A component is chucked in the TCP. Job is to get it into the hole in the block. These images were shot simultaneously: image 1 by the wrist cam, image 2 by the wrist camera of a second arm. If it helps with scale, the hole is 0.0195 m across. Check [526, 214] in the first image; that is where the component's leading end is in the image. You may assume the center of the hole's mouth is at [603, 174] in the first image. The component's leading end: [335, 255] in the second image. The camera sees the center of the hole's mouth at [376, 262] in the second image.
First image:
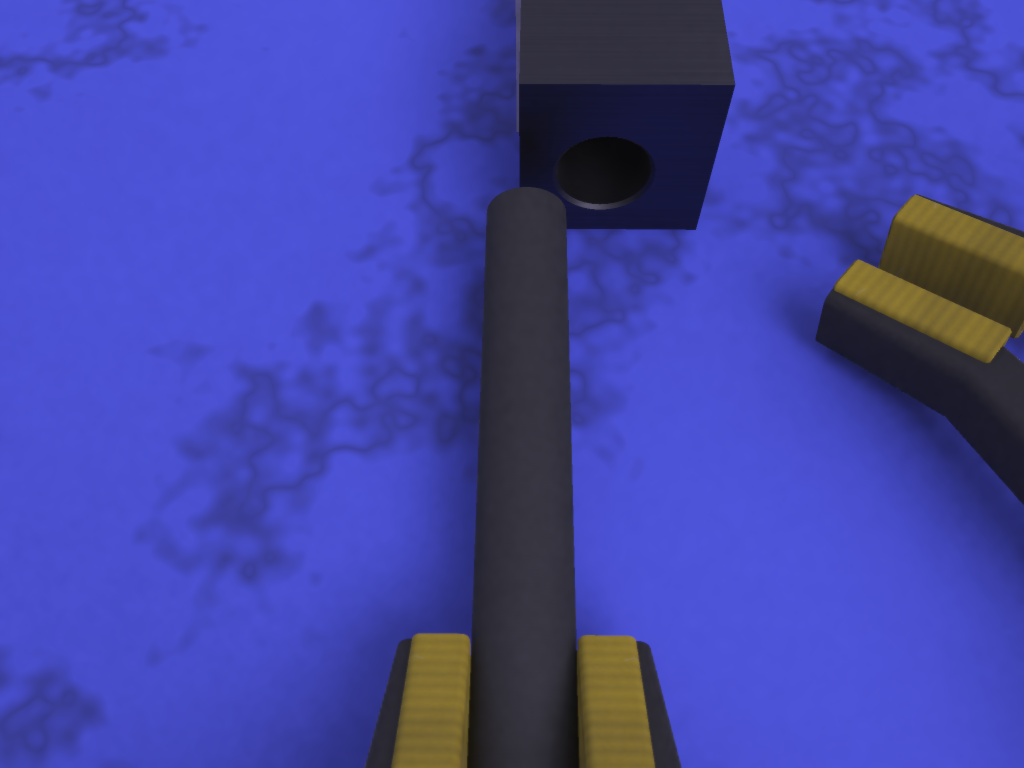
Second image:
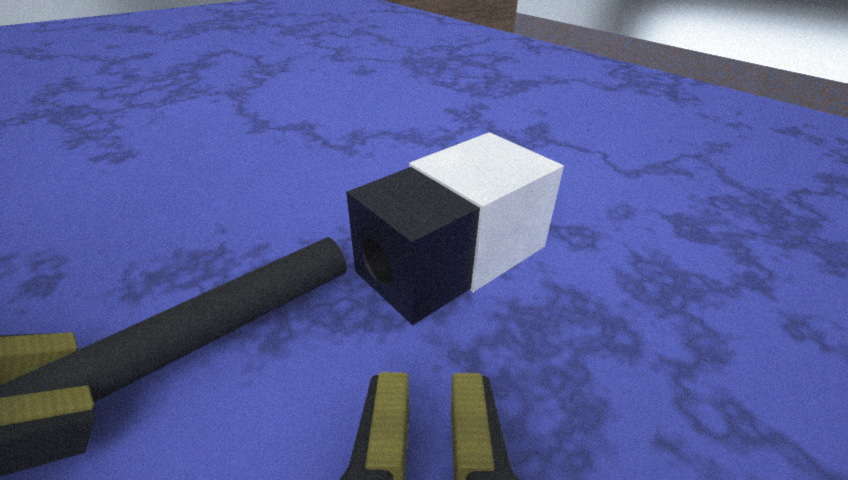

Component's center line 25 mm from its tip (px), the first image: [525, 316]
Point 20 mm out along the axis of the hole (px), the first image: [607, 251]
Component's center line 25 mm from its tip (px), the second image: [276, 283]
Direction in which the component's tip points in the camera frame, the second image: [0.76, -0.40, 0.51]
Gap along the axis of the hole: 0.009 m
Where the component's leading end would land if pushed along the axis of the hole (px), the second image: [354, 246]
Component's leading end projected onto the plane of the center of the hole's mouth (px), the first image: [526, 182]
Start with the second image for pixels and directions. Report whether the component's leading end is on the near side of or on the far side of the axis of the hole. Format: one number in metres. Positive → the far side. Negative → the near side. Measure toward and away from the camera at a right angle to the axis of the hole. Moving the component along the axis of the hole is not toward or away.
0.013
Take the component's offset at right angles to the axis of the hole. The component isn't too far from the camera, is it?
Yes, it is.
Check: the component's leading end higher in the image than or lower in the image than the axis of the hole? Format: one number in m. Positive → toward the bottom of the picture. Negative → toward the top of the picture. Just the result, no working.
-0.009
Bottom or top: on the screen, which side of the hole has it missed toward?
top
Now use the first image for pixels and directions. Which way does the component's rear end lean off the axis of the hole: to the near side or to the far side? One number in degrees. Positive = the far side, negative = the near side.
1
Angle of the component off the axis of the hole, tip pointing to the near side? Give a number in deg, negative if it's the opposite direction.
1
